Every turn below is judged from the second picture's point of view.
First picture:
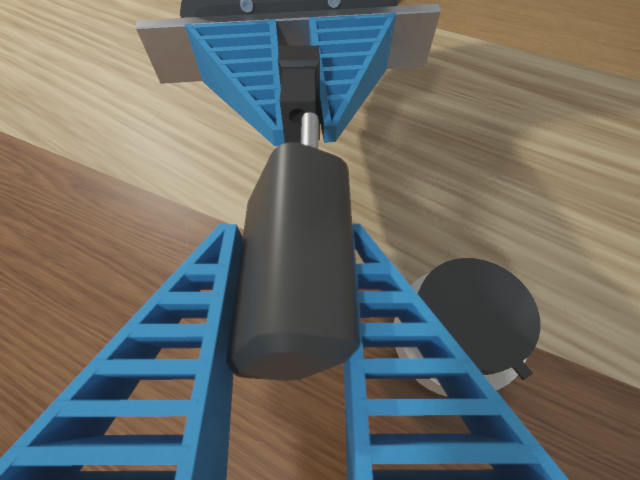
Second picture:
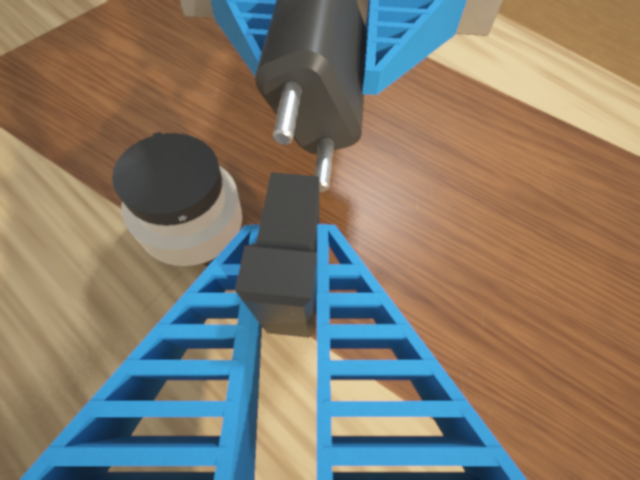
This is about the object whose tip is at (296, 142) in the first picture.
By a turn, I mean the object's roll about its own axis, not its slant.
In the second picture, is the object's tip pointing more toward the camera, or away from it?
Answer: Toward

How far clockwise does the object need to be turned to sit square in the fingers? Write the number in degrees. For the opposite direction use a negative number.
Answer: 26
